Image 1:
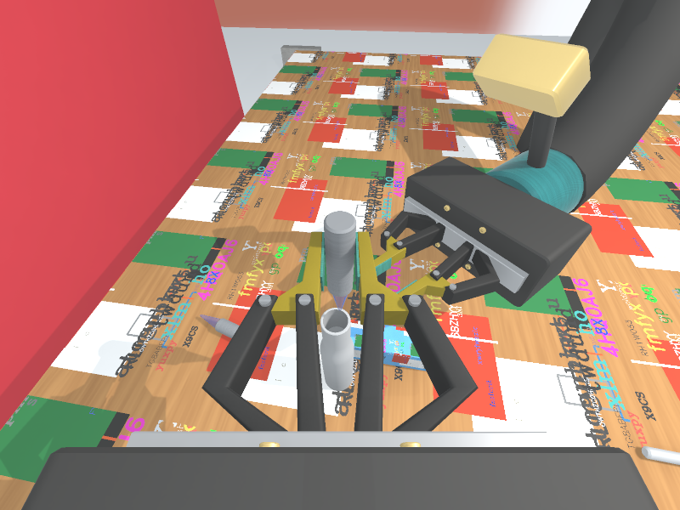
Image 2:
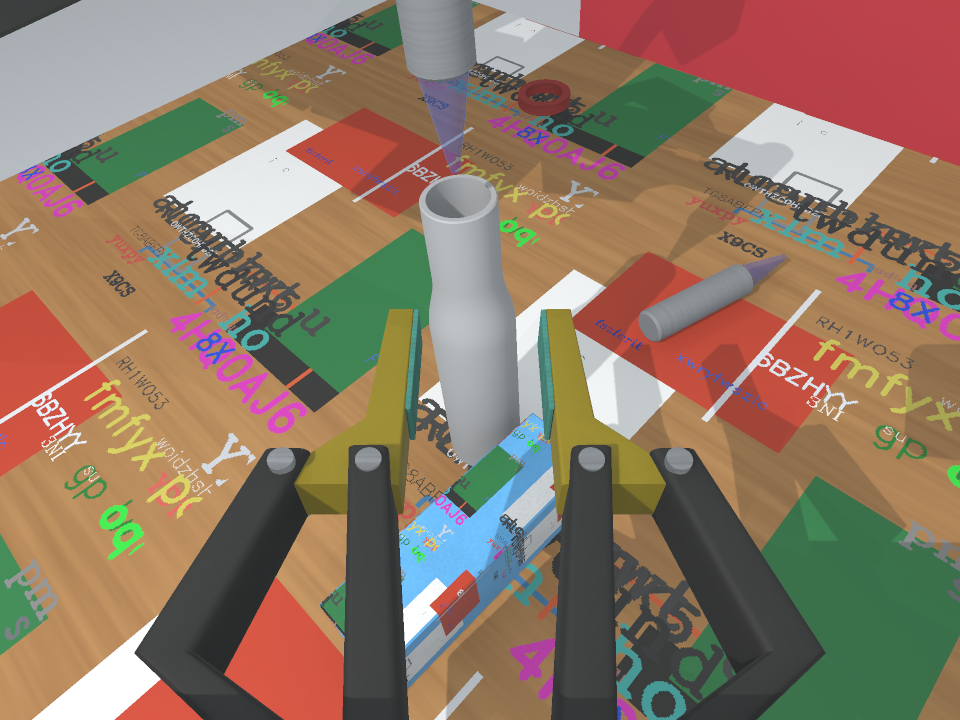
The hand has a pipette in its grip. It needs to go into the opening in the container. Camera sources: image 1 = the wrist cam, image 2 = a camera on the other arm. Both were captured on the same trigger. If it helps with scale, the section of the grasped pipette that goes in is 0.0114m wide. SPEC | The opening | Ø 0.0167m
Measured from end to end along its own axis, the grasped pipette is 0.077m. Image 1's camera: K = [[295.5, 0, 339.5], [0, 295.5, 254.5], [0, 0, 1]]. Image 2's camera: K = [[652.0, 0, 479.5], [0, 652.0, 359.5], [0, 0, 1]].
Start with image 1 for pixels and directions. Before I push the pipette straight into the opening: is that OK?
No. Shift the pipette 3.2 mm to the left and 2.5 mm toward the viewer. Then guide it straight in.
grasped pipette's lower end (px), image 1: (340, 309)
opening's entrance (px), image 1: (335, 320)
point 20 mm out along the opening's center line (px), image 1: (334, 305)
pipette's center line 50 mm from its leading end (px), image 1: (340, 259)
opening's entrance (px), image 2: (458, 197)
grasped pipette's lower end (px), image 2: (455, 170)
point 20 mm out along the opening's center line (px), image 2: (449, 124)
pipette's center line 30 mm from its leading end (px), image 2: (439, 43)
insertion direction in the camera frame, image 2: [0.07, 0.63, 0.77]
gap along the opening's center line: 10.5 mm
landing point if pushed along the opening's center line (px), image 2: (459, 207)
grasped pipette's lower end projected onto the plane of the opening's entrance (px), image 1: (340, 317)
